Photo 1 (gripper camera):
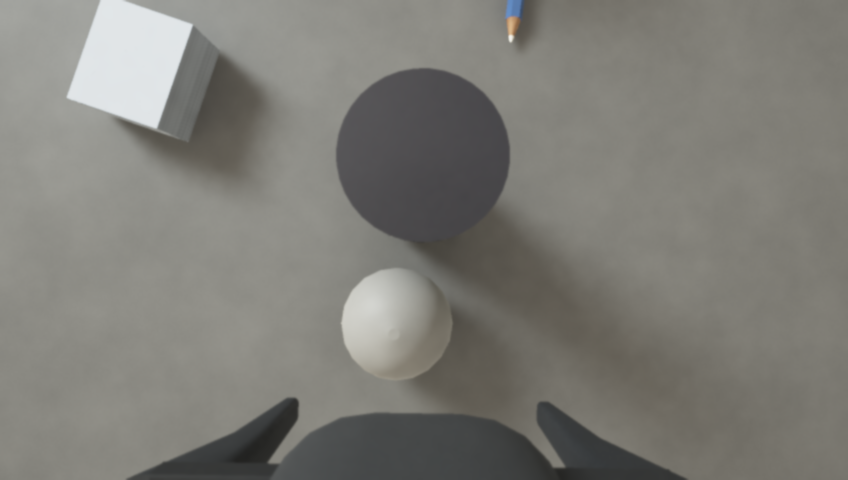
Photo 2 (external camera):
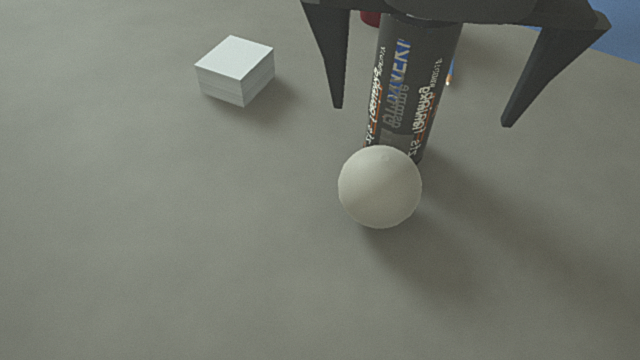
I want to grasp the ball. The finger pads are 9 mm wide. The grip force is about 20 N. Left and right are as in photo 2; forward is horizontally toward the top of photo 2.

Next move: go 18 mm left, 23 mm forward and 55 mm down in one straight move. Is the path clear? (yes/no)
yes
